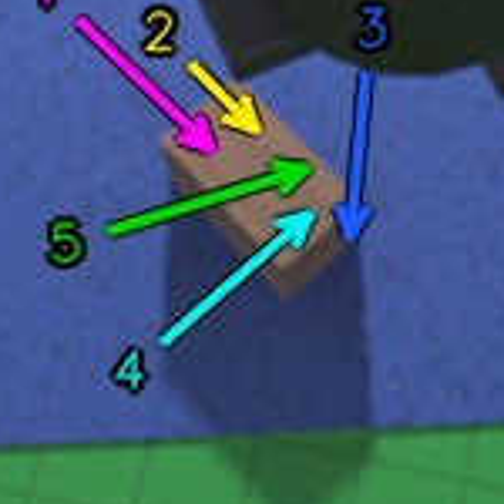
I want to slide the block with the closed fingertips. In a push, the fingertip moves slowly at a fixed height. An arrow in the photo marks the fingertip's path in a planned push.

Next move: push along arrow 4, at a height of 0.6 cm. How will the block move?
It slides, and turns counterclockwise by about 50° (seen from above).
